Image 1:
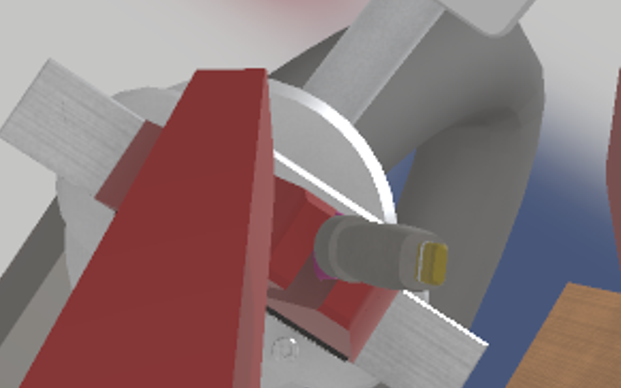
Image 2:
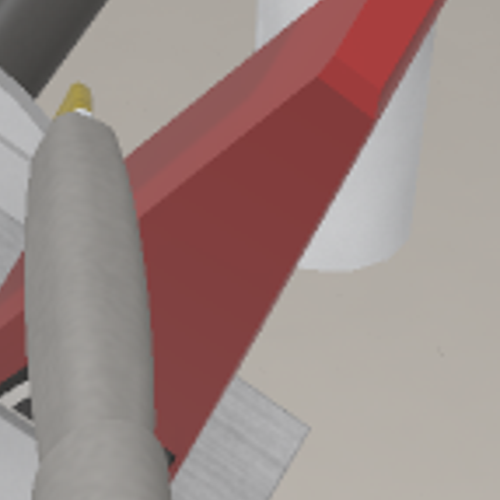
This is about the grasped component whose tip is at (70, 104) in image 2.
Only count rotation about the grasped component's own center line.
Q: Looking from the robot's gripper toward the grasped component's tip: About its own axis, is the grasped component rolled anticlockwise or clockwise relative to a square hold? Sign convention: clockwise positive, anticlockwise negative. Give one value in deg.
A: 26.7
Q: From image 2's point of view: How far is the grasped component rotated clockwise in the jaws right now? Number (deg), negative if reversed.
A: 26.7
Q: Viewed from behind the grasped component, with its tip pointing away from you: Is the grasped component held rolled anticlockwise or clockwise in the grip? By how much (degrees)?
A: 26.7 degrees clockwise
